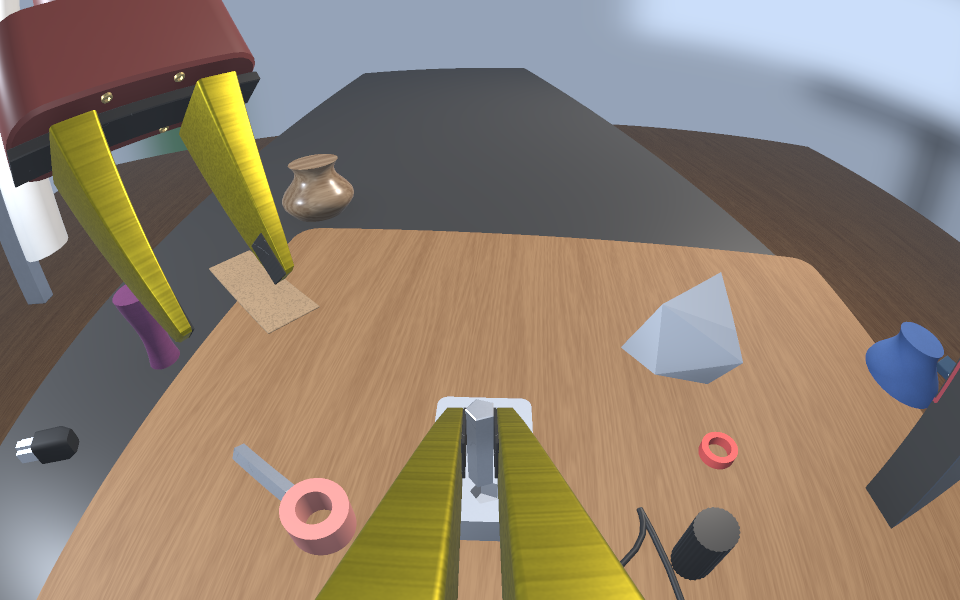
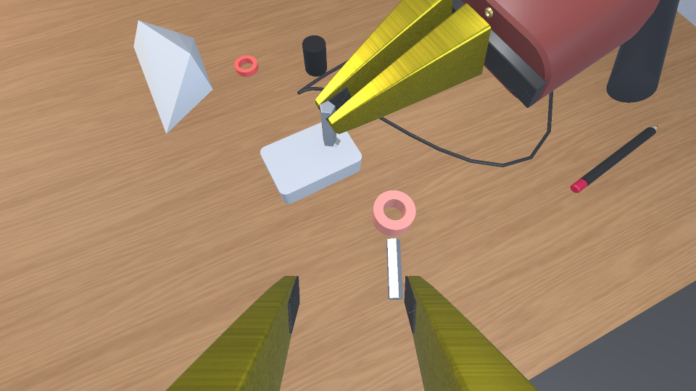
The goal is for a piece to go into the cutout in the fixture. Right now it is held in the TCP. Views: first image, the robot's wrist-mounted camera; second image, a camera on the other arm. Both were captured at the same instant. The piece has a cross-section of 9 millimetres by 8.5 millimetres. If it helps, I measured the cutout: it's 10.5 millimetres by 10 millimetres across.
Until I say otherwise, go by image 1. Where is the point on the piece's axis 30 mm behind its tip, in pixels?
(480, 423)
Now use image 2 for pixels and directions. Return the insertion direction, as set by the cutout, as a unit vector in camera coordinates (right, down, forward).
[-0.03, 0.40, 0.92]
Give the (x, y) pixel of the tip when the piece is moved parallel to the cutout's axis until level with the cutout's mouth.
(329, 145)
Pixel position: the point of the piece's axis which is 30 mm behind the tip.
(327, 114)
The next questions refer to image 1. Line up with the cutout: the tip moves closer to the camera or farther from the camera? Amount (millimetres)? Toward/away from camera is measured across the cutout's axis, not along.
Closer, 3.2 mm
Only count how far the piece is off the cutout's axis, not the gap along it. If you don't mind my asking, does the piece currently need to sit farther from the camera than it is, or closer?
closer
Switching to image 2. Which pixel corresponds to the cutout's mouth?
(332, 141)
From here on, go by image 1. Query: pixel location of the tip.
(481, 477)
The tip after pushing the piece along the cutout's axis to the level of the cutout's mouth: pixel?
(481, 484)
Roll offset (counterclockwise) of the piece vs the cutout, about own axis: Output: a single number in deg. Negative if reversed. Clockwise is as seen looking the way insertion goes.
2
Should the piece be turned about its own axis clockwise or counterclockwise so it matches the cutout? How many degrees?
Clockwise, 2°
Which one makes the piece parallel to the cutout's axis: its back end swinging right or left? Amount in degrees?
Right, 1°
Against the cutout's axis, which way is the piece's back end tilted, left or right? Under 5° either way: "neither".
neither
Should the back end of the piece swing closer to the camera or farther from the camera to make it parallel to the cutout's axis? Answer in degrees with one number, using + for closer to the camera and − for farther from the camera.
1
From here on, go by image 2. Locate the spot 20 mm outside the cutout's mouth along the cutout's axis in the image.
(332, 124)
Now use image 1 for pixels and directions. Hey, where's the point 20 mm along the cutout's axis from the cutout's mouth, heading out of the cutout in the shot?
(485, 459)
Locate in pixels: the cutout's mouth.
(485, 491)
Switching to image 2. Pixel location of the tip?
(329, 141)
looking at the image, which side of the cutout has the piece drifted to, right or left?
left
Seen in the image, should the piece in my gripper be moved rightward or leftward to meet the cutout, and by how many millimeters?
Rightward, 2.3 mm
